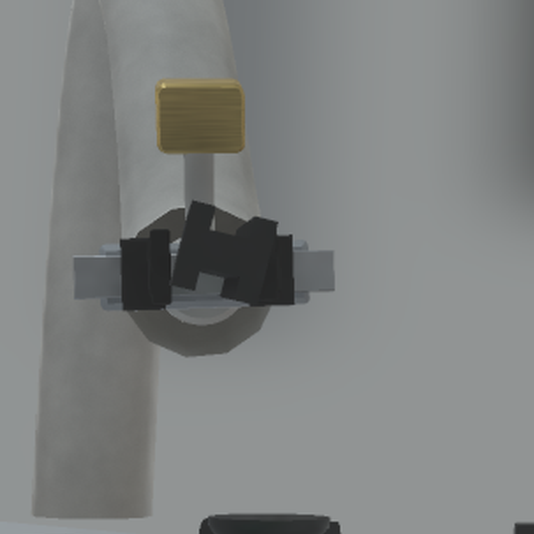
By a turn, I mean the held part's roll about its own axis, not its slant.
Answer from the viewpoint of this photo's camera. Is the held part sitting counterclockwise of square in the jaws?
No

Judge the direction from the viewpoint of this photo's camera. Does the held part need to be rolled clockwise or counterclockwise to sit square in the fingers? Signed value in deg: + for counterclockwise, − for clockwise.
16

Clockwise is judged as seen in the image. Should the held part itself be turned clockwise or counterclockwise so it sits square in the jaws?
Counterclockwise
